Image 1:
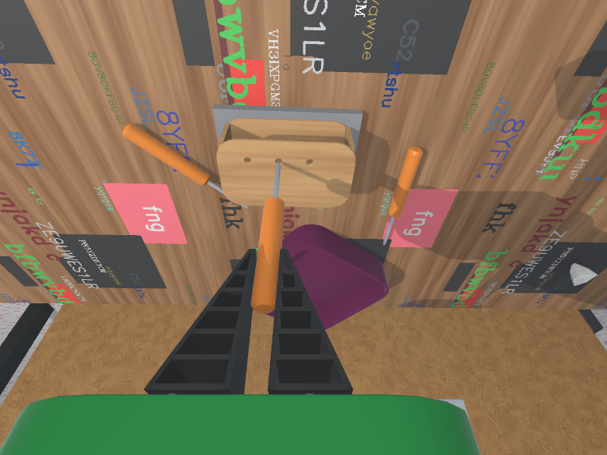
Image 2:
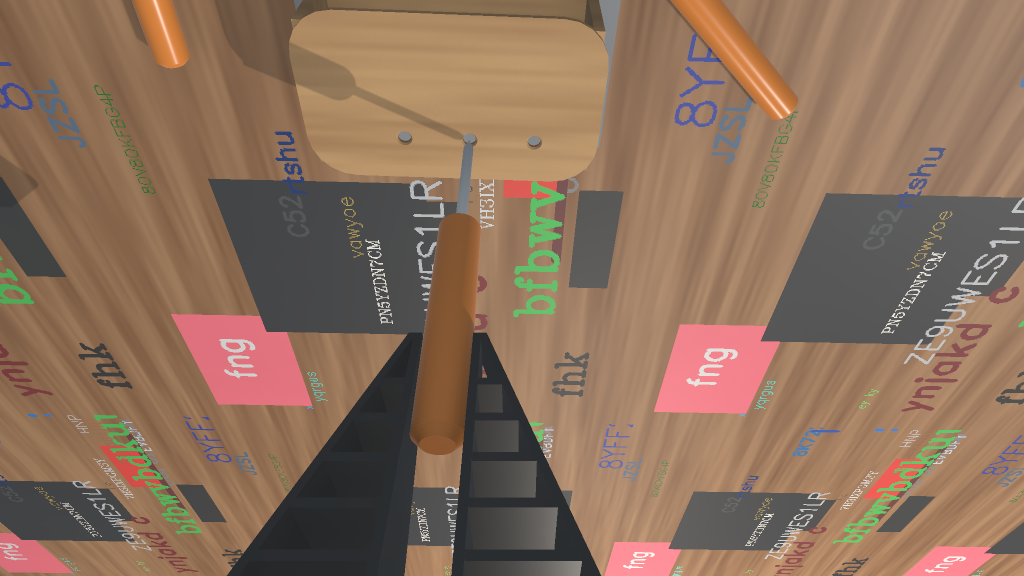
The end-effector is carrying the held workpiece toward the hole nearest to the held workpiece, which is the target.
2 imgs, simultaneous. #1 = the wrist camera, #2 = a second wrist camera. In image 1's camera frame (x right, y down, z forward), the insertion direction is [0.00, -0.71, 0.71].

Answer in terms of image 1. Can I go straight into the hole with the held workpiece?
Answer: Yes. It's lined up and straight, so push it straight in.
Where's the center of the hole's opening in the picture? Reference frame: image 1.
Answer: (278, 161)
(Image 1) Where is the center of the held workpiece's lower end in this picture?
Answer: (278, 161)
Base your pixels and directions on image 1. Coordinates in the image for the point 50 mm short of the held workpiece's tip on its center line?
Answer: (273, 215)
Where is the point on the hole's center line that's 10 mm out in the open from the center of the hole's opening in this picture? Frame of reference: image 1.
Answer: (277, 170)
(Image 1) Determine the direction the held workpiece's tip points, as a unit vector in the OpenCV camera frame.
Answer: [0.00, -0.71, 0.71]
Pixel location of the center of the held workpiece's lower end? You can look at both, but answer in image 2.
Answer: (469, 141)
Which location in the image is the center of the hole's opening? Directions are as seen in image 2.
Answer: (469, 140)
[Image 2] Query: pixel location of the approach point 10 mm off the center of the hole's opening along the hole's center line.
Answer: (467, 158)
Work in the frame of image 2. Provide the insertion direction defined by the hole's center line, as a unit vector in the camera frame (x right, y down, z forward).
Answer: [0.00, -0.71, 0.71]
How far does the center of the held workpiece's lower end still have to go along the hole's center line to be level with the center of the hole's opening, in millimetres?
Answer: 0 mm
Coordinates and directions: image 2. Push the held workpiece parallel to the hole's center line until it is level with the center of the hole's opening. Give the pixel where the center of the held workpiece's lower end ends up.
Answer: (469, 140)
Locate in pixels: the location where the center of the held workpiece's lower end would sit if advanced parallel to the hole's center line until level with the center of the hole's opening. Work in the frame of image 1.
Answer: (278, 161)
